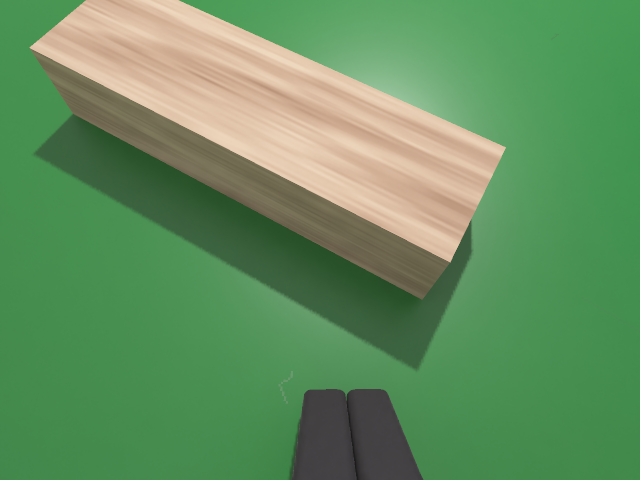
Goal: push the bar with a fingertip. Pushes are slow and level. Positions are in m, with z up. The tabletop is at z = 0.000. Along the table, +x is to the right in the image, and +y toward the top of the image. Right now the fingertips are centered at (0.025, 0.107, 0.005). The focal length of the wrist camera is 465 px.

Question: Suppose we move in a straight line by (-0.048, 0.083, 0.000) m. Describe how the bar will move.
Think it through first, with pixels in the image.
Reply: The push goes from (345, 405) to (183, 117).
In the image, it goes mostly up.
The center of mass is at (262, 128). Projected to the push's height, it's at (265, 146).
The push's line passes left of the center of mass.
Pushing up, left of the center of mass, turns it clockwise.
Answer: It slides, and turns clockwise by about 10° (seen from above).
